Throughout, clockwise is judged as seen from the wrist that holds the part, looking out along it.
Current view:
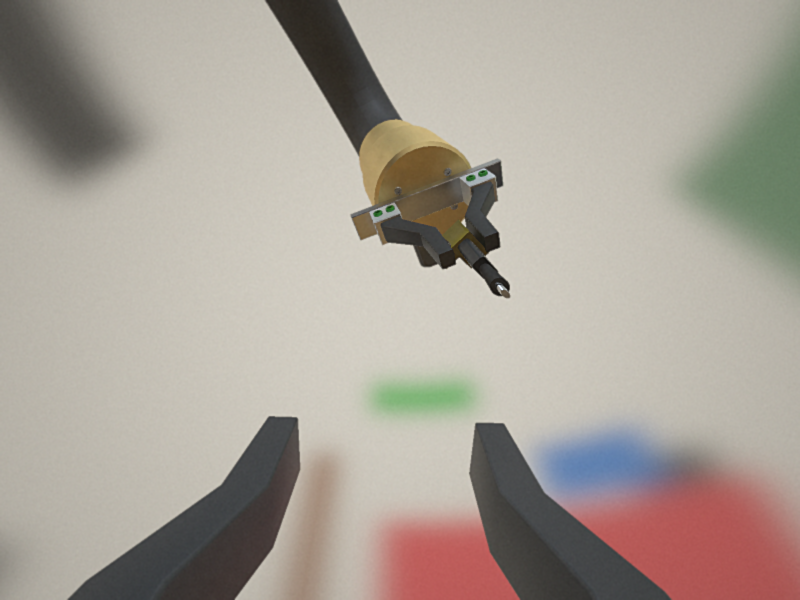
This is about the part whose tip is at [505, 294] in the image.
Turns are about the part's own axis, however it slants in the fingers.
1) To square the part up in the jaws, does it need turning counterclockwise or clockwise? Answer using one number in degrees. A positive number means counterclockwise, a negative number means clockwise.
27
